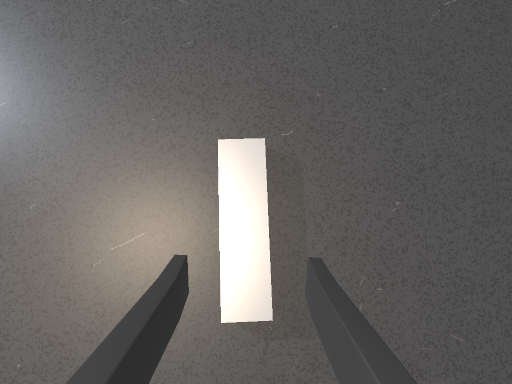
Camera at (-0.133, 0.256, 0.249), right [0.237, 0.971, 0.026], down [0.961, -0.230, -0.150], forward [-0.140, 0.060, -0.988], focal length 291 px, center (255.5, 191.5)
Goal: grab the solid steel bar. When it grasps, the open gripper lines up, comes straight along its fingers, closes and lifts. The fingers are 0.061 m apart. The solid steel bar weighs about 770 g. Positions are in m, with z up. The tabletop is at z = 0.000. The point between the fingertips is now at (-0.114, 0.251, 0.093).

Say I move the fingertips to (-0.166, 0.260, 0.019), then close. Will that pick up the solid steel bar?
Yes.

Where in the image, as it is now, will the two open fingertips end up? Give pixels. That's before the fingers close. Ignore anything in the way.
(206, 193) and (282, 195)

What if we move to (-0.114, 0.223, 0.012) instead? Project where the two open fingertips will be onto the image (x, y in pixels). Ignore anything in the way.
(174, 269) and (252, 271)

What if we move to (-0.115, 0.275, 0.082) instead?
(235, 258) and (343, 260)

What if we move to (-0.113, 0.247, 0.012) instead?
(205, 263) and (282, 264)

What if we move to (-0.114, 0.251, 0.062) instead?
(198, 268) and (296, 269)

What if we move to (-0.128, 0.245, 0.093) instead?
(171, 249) and (288, 252)

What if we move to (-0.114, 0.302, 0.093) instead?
(284, 250) and (399, 252)

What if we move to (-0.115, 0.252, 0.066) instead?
(199, 265) and (299, 267)

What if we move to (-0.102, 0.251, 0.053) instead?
(204, 284) and (298, 286)
